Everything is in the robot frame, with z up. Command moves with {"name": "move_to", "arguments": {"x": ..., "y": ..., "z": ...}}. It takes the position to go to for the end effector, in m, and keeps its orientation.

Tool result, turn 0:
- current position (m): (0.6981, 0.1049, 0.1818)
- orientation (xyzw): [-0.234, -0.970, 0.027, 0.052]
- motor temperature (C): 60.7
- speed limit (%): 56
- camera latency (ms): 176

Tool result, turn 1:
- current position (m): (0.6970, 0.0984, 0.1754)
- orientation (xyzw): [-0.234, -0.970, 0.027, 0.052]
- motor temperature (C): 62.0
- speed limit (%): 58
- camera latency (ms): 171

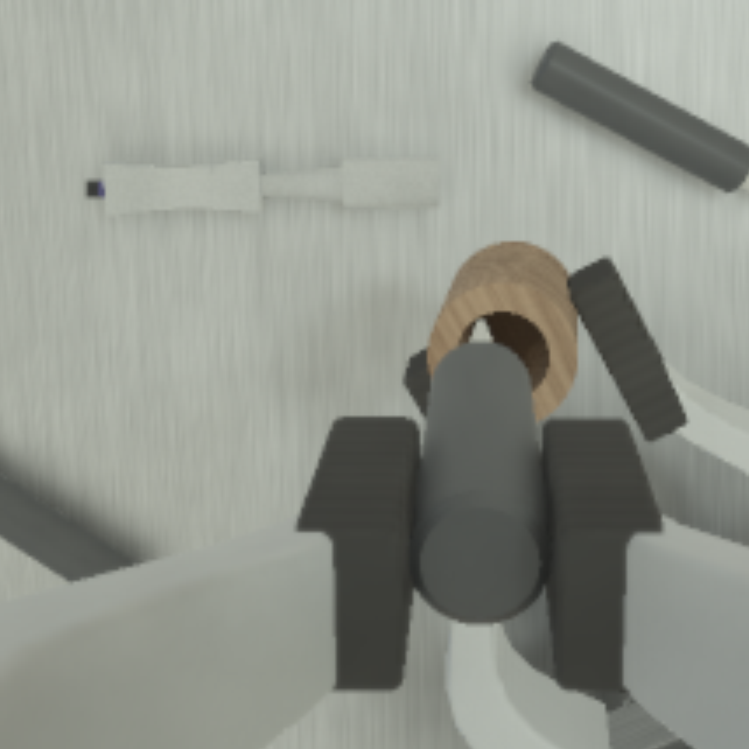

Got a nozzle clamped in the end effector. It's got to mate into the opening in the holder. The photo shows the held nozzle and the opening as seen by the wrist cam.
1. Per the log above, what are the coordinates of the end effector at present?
(0.6970, 0.0984, 0.1754)
